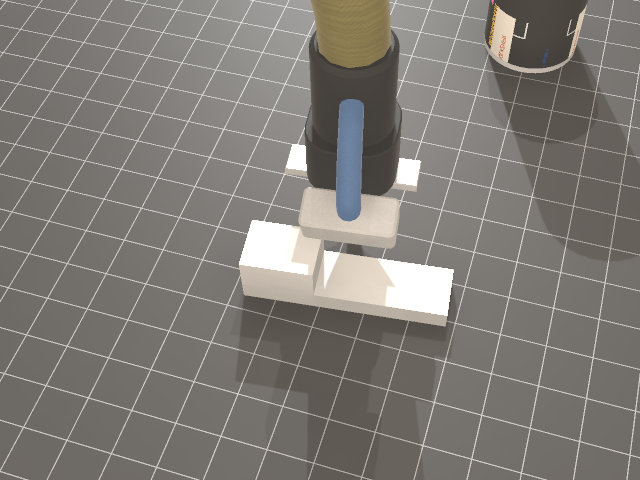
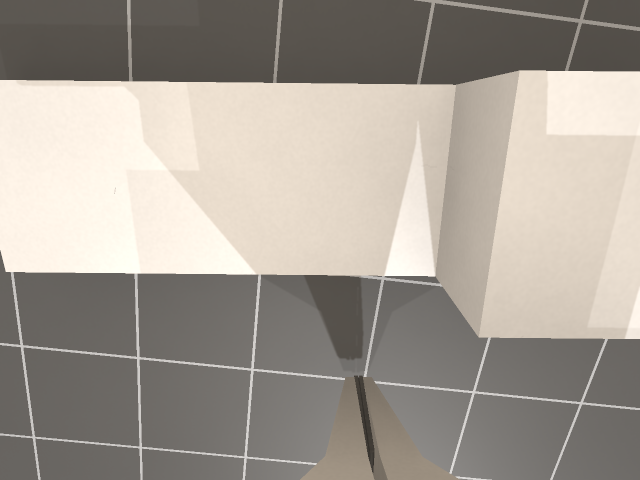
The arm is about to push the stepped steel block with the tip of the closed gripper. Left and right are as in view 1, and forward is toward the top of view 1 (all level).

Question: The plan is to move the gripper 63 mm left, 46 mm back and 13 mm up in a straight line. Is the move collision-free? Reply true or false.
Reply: false
